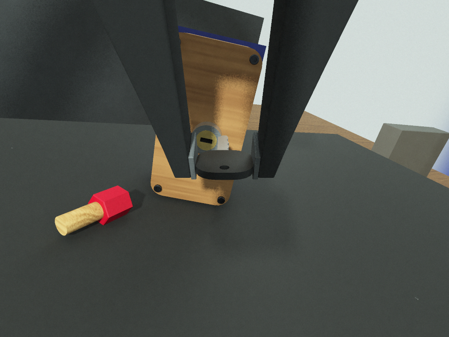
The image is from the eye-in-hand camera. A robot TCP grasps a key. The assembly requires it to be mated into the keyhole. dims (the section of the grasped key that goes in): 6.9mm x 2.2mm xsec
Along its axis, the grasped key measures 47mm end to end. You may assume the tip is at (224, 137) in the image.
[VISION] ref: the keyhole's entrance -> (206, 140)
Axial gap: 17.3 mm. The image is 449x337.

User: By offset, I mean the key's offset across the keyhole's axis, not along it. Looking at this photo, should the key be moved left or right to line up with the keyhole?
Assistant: It should be moved left.
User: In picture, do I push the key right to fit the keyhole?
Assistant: No
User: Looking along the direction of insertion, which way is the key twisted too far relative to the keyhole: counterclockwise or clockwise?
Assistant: counterclockwise
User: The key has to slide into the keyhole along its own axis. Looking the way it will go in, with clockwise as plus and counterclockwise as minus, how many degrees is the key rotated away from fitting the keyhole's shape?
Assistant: -12°
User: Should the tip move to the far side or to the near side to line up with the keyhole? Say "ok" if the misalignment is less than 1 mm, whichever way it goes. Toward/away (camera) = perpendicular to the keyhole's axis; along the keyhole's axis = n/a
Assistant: Far side
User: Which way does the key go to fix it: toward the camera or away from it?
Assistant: Away from the camera, 9 mm.
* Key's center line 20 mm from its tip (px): (224, 150)
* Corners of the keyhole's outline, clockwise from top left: (200, 137), (212, 139), (211, 143), (199, 141)
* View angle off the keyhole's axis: 20°
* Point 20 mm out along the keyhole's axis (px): (203, 152)
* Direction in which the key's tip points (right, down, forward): [0.00, -0.42, 0.91]
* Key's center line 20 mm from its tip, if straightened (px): (224, 150)
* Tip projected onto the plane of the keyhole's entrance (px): (224, 128)
